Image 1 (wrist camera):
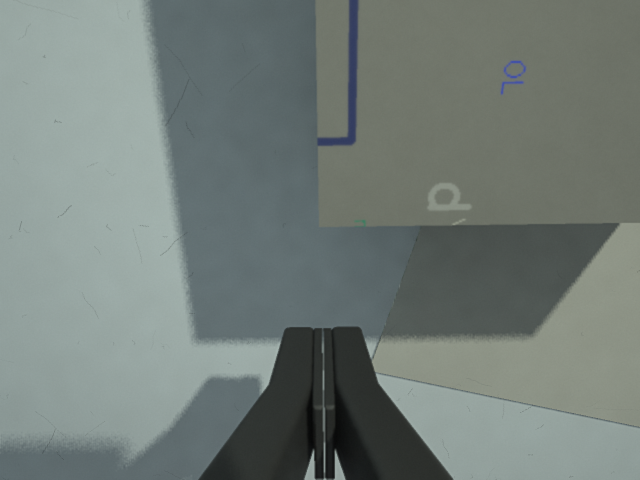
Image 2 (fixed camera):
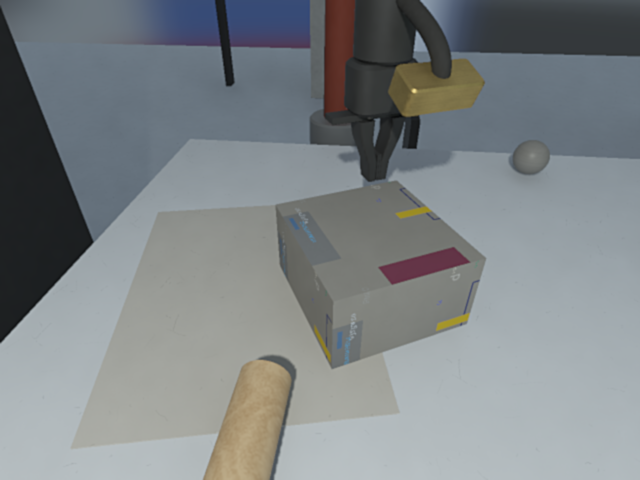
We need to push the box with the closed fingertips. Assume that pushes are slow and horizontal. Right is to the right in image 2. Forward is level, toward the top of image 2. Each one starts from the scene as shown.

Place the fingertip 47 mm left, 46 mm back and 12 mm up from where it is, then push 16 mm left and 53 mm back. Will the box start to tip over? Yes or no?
No

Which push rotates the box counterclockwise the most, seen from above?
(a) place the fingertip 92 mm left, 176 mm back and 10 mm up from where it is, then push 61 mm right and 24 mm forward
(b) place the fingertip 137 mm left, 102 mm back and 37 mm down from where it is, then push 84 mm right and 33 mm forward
(a)

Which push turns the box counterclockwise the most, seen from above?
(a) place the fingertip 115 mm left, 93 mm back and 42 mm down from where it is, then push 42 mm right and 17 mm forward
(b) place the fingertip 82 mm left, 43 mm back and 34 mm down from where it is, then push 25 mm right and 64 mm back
(b)

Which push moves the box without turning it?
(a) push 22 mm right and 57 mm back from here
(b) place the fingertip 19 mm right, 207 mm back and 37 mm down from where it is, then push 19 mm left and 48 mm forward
(b)

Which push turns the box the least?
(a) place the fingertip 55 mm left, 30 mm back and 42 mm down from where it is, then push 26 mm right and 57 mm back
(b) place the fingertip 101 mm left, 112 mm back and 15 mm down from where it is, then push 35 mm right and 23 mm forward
(a)
